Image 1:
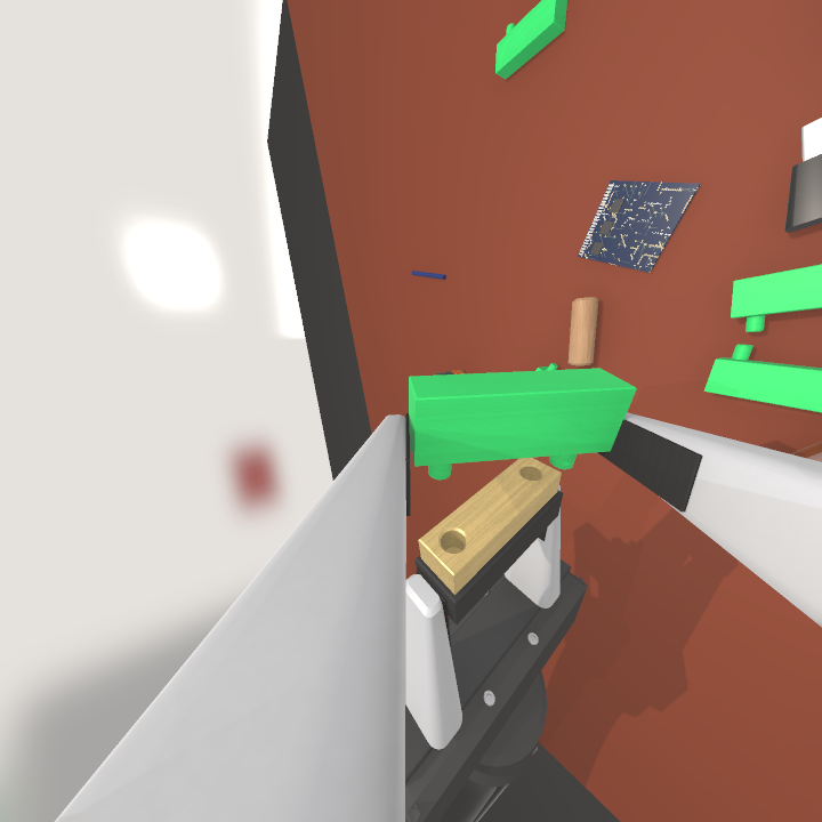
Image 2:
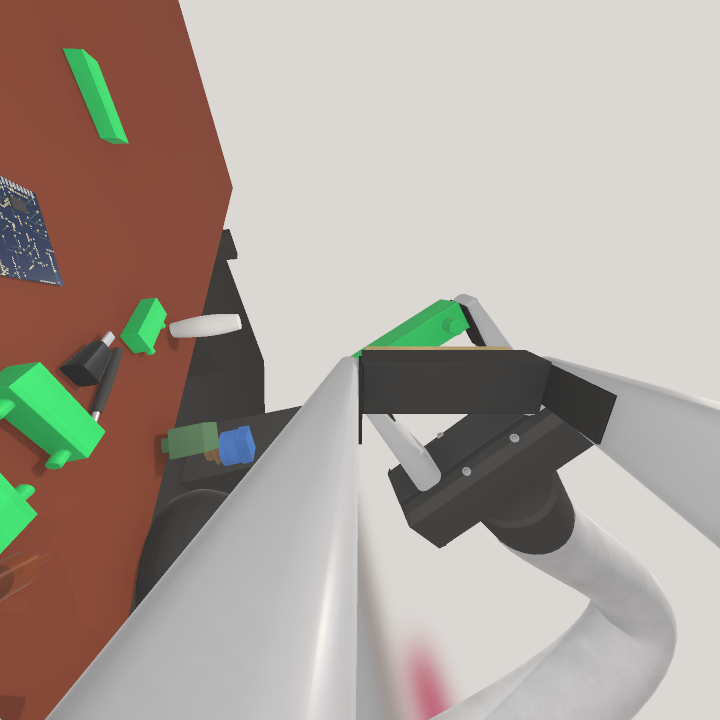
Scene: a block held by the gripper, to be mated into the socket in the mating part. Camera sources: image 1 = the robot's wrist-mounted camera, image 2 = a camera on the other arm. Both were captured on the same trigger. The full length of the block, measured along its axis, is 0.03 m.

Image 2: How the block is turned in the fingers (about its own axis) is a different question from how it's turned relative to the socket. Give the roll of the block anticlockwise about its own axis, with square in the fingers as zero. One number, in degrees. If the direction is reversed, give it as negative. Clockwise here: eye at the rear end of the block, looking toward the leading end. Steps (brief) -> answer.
Across its leading end, its midline runs from (373, 380) to (464, 323)
Square in the fingers, that would run from (377, 384) to (461, 319)
So it's rolled about 6° anticlockwise
Answer: 6
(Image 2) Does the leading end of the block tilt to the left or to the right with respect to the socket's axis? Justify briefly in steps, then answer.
Leading end at (418, 352)
20 mm back along its center line: (405, 342)
If it were straight, that would be at (410, 340)
The difference has a component of 4.6 px to the left
At about 1.95 px/mm, that's 4.6 / 1.95 = 2.4 mm
Its rear end leans asin(2.4 / 20) = 7° that way, so its leading end points to the right
Answer: Right
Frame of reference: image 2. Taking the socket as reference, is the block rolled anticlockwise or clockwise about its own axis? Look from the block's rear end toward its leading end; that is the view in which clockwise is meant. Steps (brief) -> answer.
Across its leading end, its midline runs from (373, 380) to (464, 323)
Matched to the socket, that would run from (366, 354) to (468, 350)
So it's rolled about 32° clockwise
Answer: Clockwise
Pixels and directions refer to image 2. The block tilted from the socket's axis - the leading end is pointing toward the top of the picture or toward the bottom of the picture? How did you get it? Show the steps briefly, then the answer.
Leading end at (418, 352)
20 mm back along its center line: (405, 342)
If it were straight, that would be at (410, 340)
The difference has a component of 1.5 px toward the bottom of the picture
At about 1.89 px/mm, that's 1.5 / 1.89 = 0.8 mm
Its rear end leans asin(0.8 / 20) = 2° that way, so its leading end points toward the top of the picture
Answer: Up
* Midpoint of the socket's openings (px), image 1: (495, 502)
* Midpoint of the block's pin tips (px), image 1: (501, 468)
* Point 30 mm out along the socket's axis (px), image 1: (500, 427)
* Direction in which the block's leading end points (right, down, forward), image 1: [-0.01, 0.87, 0.49]
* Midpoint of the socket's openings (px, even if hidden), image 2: (433, 363)
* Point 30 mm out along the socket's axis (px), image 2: (417, 344)
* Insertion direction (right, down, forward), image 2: [0.00, 0.32, -0.95]
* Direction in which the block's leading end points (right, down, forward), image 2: [0.12, 0.28, -0.95]
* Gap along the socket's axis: 12.0 mm
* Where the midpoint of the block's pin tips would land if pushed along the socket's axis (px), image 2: (424, 361)
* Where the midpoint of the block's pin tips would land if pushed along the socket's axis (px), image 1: (499, 494)
